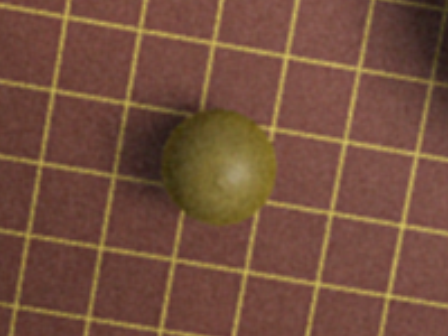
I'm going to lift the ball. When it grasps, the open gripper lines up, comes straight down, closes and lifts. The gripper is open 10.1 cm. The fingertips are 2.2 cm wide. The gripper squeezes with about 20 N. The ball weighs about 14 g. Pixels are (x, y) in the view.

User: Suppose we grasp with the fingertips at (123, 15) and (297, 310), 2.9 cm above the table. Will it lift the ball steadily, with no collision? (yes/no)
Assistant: no
